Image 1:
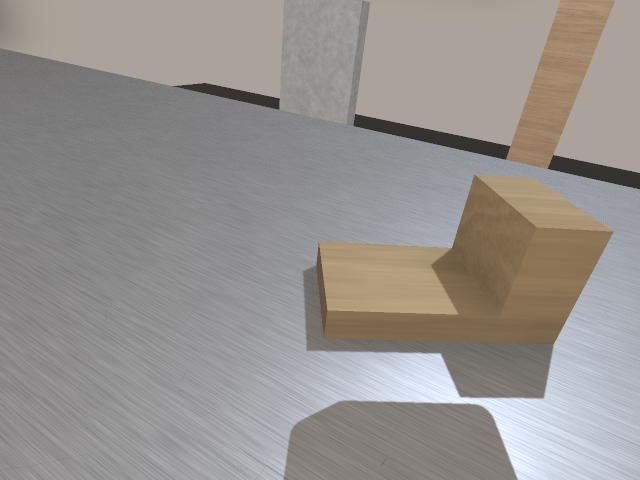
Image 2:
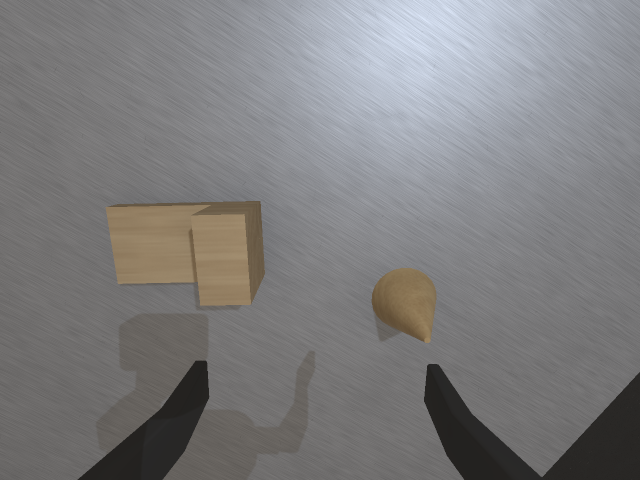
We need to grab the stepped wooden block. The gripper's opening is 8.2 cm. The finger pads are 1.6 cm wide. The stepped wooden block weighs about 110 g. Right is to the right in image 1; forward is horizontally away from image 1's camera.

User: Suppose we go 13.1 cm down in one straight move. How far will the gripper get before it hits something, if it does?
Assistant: About 9.8 cm
